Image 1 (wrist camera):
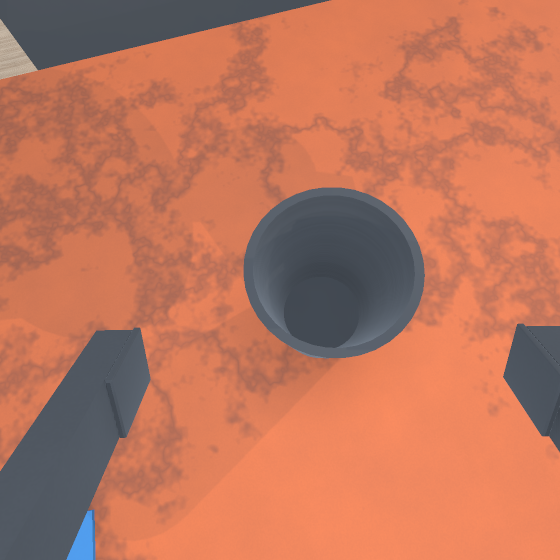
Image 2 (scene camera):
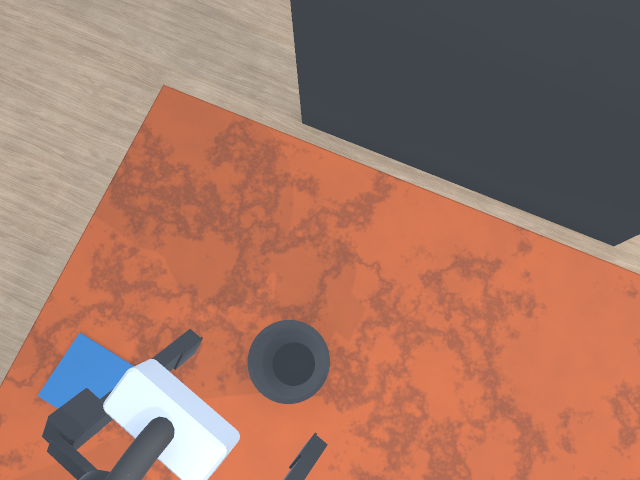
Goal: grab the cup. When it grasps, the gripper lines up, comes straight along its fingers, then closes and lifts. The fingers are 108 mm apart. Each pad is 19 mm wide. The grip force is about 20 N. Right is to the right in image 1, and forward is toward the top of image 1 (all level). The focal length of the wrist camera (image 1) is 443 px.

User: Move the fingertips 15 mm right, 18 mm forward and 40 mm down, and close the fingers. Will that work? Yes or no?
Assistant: Yes

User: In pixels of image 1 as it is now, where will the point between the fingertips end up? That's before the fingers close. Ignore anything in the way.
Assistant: (354, 320)

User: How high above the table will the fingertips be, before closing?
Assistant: 53 mm

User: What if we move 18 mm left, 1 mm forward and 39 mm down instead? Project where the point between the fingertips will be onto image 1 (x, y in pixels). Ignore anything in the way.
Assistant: (270, 364)

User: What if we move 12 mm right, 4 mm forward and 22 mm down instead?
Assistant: (354, 348)

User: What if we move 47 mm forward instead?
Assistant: (321, 210)

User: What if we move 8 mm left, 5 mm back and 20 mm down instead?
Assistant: (299, 376)
